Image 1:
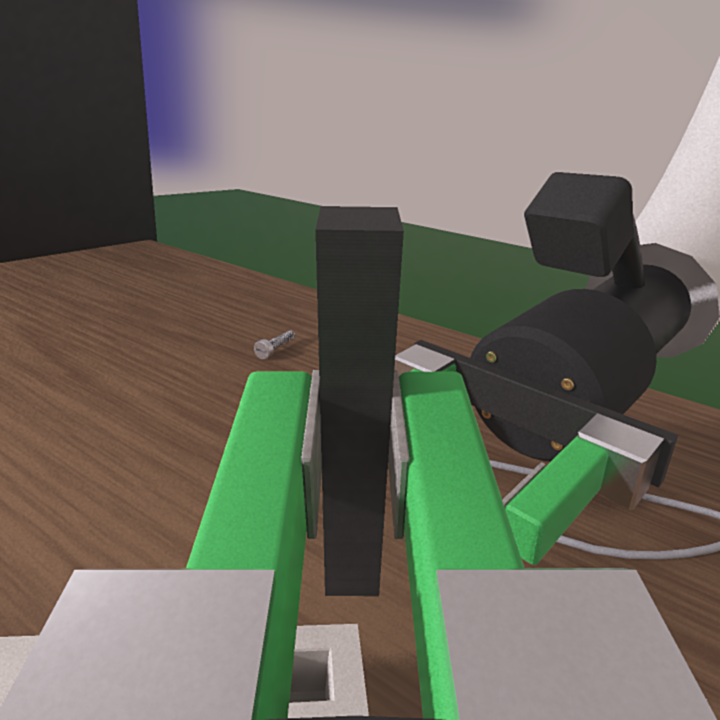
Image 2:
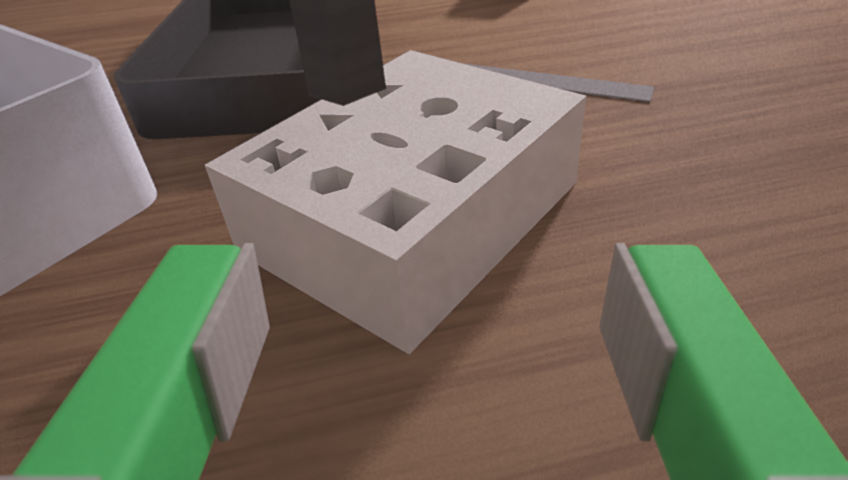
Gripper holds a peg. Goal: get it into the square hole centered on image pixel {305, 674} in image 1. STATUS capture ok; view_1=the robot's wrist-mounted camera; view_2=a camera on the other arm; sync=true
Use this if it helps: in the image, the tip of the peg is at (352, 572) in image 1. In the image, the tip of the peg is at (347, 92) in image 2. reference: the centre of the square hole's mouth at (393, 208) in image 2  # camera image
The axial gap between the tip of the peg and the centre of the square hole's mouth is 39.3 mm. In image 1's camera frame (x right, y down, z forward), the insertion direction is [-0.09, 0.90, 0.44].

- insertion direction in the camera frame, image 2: [0.06, 0.77, 0.64]
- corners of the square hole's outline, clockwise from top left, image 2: (358, 212), (390, 187), (428, 203), (396, 230)
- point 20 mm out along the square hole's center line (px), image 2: (385, 146)
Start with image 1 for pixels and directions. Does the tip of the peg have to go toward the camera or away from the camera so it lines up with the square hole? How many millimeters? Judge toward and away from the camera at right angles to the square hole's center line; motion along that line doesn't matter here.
1.1 mm toward
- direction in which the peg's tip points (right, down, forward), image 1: [-0.02, 0.85, 0.53]
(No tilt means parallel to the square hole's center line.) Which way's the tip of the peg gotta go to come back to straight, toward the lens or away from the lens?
Toward
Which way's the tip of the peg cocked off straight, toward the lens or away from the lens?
Away
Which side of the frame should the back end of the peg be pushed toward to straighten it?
Right
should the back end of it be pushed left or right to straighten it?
right
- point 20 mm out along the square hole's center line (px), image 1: (308, 625)
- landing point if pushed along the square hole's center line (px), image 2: (369, 225)
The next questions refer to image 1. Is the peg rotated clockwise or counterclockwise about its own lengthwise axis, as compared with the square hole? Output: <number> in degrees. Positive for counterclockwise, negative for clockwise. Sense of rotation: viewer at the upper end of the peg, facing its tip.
-6
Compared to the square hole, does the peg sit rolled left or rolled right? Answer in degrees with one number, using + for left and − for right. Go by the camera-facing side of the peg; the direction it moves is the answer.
6
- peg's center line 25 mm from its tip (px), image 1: (353, 500)
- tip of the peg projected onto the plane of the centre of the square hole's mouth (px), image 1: (340, 673)
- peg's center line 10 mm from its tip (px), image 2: (340, 48)
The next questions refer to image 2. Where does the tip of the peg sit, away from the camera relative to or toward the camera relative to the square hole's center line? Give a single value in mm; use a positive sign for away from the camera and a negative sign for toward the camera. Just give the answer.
-6.4
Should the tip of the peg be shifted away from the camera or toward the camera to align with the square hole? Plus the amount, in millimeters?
6.4 mm away
